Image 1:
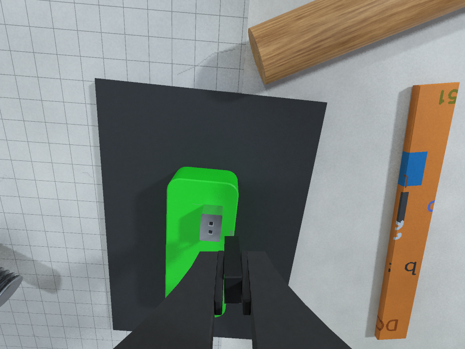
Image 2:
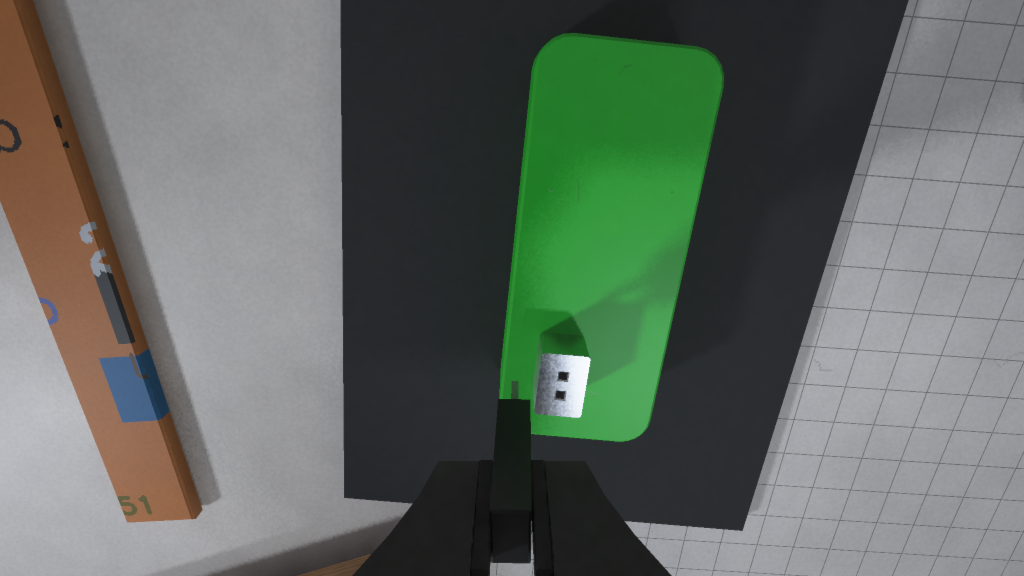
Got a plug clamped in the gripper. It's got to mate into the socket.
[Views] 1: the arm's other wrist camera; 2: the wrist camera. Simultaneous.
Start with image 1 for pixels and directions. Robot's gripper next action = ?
Tilt the plug's rear end 4° to the far side, pivoting on its tip. Roll it 6° clockwise, as seen from its rear end. Move the plug 8 mm left. Then guide it straight in.

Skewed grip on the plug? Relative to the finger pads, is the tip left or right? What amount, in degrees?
1° left
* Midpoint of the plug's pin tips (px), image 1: [231, 236]
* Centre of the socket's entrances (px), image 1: [210, 228]
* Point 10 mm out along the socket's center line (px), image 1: [208, 244]
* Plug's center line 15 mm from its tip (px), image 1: [232, 261]
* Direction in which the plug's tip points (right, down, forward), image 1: [-0.02, -0.26, 0.97]
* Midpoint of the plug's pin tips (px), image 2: [515, 393]
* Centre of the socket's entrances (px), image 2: [561, 386]
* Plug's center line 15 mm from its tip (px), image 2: [513, 461]
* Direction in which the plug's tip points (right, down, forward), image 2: [0.02, -0.41, 0.91]
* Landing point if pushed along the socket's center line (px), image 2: [515, 380]
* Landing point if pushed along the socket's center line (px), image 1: [231, 230]

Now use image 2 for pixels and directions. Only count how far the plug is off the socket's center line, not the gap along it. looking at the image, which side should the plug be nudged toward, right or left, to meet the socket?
right

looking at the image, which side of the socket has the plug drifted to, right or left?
left

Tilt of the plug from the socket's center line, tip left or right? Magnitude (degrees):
1° right
